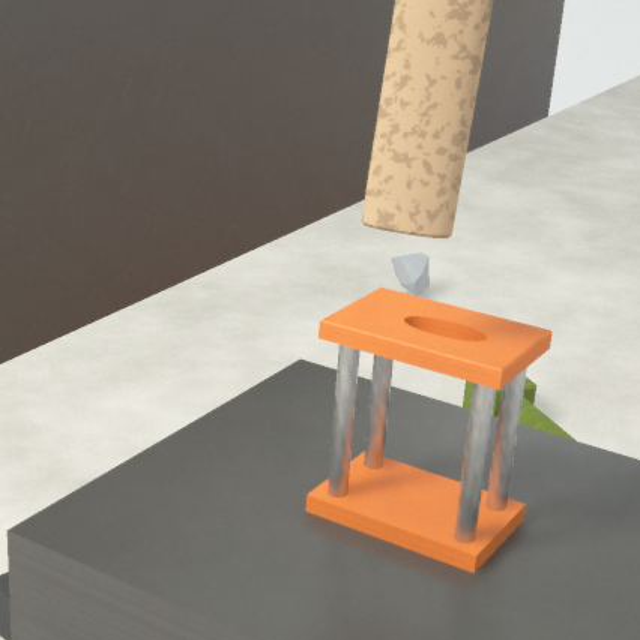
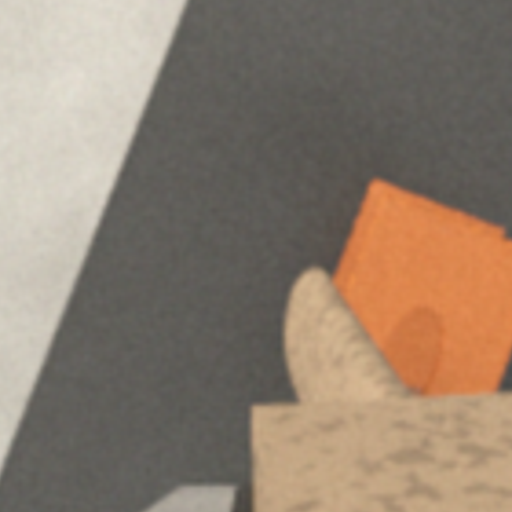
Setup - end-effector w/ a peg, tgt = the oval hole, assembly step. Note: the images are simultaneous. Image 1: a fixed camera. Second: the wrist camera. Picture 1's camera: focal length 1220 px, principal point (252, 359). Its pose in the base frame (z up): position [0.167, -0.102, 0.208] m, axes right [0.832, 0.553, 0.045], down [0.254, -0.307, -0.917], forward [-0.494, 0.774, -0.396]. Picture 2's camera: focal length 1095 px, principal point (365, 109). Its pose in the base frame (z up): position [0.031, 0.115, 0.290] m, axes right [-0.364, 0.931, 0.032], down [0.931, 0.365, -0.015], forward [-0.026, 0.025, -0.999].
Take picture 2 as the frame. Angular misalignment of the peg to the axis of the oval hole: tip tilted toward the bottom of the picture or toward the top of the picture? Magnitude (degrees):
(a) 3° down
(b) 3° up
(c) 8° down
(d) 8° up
b

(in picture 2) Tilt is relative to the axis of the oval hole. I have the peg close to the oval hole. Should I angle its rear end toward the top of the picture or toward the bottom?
Top

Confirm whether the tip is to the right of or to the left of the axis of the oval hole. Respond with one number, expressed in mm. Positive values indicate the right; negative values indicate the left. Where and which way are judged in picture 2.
-15.4

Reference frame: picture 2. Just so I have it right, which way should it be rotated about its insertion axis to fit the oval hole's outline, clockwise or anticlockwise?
Clockwise

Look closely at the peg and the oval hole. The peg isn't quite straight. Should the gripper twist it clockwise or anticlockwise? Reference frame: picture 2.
clockwise

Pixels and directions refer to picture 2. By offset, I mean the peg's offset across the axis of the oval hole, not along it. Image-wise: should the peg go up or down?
Down

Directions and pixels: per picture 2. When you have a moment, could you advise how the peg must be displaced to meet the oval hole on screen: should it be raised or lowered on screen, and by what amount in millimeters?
Lowered, 10.1 mm

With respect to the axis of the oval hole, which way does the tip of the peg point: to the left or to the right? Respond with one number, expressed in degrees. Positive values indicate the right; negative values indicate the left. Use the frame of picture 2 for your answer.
-8

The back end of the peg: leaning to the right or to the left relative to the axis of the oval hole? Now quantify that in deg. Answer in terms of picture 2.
Right, 8°
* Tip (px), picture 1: (405, 231)
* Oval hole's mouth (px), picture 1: (445, 328)
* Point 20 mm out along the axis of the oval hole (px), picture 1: (454, 245)
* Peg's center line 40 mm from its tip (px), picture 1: (437, 37)
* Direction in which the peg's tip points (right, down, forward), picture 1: [-0.13, 0.95, 0.28]
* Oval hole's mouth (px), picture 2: (408, 363)
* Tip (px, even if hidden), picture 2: (314, 334)
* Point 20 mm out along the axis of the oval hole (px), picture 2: (417, 392)
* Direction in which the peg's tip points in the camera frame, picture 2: [-0.17, -0.04, 0.99]
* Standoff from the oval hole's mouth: 26.8 mm
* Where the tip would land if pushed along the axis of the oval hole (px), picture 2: (316, 304)
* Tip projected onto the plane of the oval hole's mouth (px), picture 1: (394, 347)
